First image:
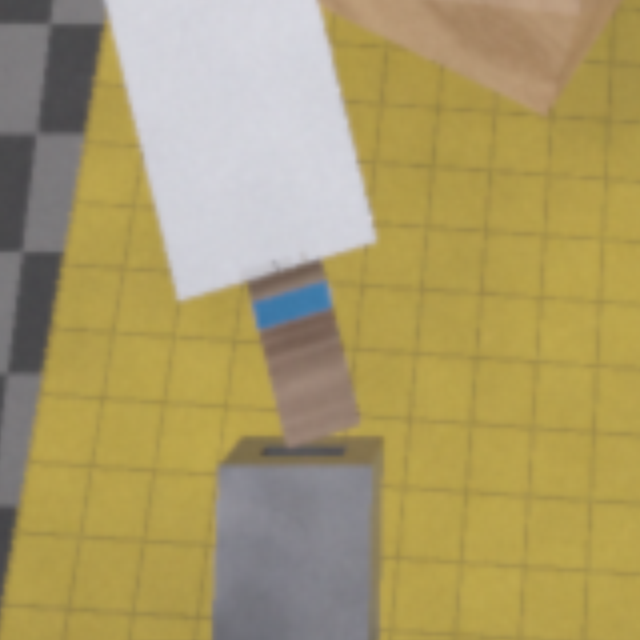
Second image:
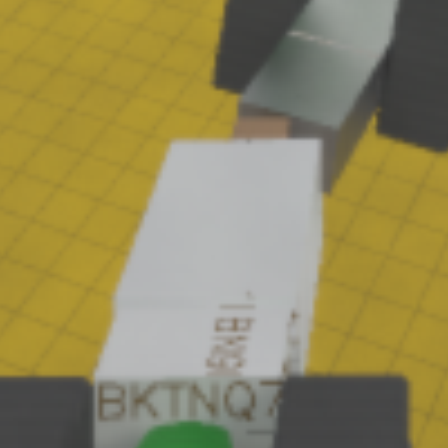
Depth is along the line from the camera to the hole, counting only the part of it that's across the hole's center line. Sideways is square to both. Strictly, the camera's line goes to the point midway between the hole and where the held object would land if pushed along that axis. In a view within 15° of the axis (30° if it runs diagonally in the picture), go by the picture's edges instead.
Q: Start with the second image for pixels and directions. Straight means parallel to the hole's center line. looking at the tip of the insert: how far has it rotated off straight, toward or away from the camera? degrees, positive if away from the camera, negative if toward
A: +14°

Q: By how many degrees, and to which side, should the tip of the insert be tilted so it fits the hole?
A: 9° to the right

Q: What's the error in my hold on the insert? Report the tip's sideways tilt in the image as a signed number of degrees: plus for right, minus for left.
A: -9°

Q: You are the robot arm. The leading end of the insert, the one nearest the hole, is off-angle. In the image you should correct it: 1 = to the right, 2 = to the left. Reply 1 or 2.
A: 1

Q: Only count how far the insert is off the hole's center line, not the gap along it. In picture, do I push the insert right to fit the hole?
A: Yes

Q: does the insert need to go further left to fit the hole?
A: no

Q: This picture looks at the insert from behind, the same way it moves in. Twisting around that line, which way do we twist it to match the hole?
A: Clockwise.

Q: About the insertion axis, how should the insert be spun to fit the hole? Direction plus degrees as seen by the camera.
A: CW 9°

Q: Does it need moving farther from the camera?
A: Yes.
